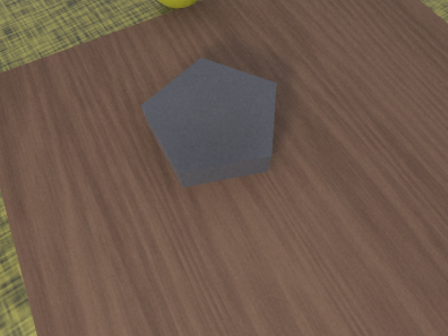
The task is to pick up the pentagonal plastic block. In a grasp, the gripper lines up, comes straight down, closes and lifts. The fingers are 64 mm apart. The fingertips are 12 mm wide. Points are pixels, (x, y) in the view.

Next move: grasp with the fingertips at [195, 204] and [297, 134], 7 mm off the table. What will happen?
It slips out as the fingers close.
